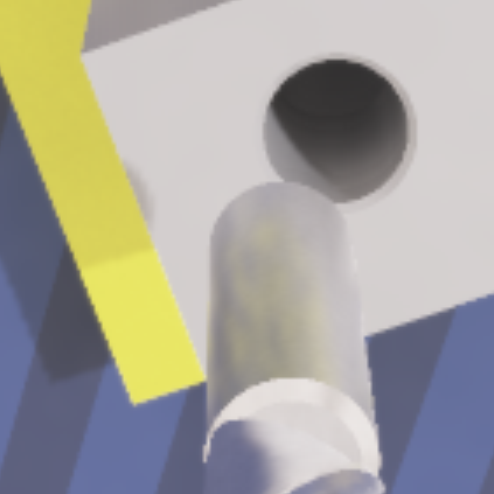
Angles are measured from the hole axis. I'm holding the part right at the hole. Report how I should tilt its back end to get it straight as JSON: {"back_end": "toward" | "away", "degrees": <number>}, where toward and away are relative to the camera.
{"back_end": "away", "degrees": 2}

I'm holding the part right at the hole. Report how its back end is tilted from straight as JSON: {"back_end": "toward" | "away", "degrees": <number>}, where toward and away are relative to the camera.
{"back_end": "toward", "degrees": 2}

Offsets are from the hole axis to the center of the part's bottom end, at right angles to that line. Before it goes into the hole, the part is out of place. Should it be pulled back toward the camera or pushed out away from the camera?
Pulled back

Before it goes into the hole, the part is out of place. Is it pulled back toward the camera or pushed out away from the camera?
Pushed out

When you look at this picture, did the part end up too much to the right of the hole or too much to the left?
left
